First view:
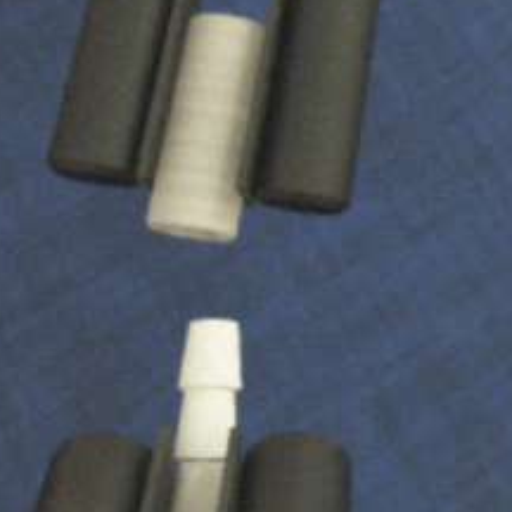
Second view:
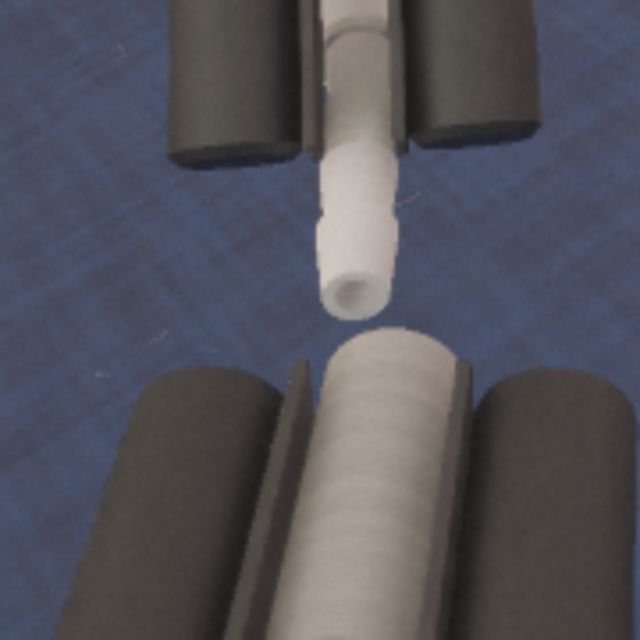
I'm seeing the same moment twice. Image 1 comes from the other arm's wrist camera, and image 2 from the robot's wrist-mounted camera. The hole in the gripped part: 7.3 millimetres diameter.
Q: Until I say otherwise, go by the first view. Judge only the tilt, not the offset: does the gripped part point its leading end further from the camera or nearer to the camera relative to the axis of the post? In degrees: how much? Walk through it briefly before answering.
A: Leading end at (190, 233)
20 mm back along its center line: (222, 70)
If it were straight, that would be at (202, 72)
The difference has a component of 4.4 px nearer to the camera
At about 2.62 px/mm, that's 4.4 / 2.62 = 1.7 mm
Its back end leans asin(1.7 / 20) = 5° that way, so its leading end points further from the camera
So: 5° further

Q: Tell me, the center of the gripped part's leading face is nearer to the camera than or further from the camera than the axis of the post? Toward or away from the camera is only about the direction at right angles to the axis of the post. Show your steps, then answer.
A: The first view: leading end at (190, 233), post at (213, 323)
The second view: leading end at (396, 380), post at (355, 295)
Let g be the gap along the axis, d the offset away from the first view's camera, and s the offset to the right in the first view
s ≈ -3.5 mm
In the first view it looks 10.1 mm out along the axis: 0.99 g - 0.14 d = 10.1
In the second view it looks 6.1 mm out along the axis: 0.73 g + 0.67 d + 0.15 s = 6.1
Solving: g = 10.1 mm, d = -1.1 mm
So: Nearer

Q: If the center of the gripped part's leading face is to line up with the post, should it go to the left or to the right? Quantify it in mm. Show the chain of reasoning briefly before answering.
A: Leading end at (190, 233), post at (213, 323)
Gap along the axis ≈ 10.1 mm
Pushed straight on, it lands at (183, 322)
Its miss has a component of 30.5 px to the left
Scale that way ≈ 8.74 px/mm
Offset = 30.5 / 8.74 = 3.5 mm
So: 3.5 mm right

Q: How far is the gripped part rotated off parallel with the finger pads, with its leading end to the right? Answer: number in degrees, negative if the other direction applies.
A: 0

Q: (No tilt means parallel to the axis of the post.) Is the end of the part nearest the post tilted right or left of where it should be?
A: left

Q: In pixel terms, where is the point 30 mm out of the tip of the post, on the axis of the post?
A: (230, 76)

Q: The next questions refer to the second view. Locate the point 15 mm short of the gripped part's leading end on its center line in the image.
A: (365, 550)

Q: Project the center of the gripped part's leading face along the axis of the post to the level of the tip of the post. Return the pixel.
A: (396, 278)
